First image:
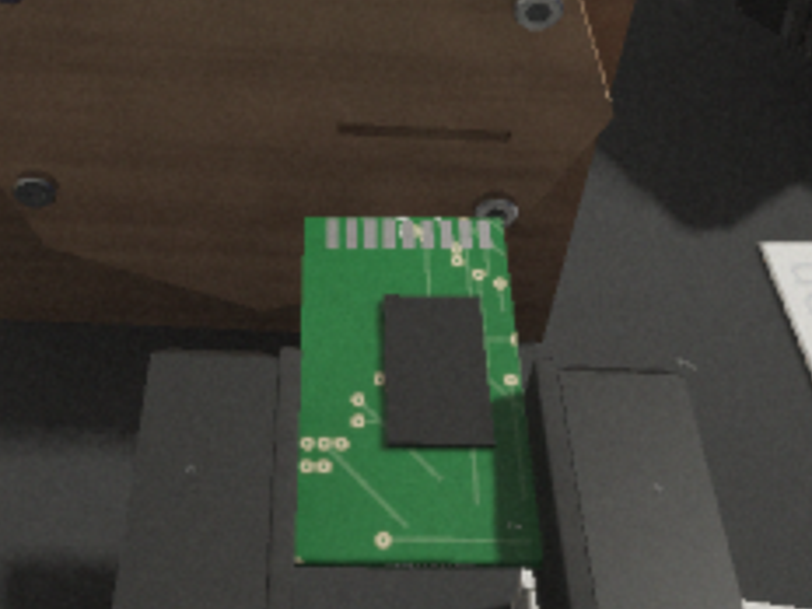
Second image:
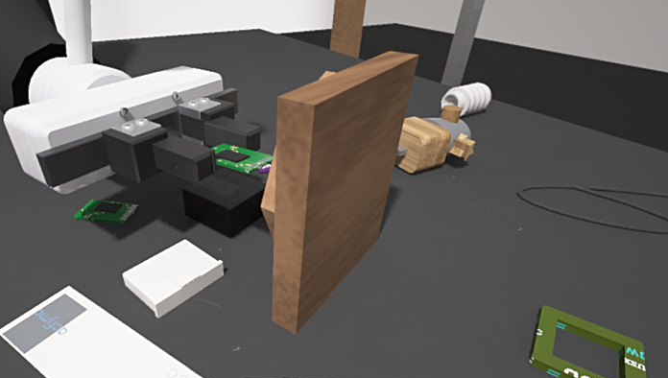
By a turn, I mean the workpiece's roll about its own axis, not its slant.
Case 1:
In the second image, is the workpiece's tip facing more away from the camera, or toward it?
toward

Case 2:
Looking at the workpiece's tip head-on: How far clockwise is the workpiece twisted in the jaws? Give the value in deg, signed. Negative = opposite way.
+4

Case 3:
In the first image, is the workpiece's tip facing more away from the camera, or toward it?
away
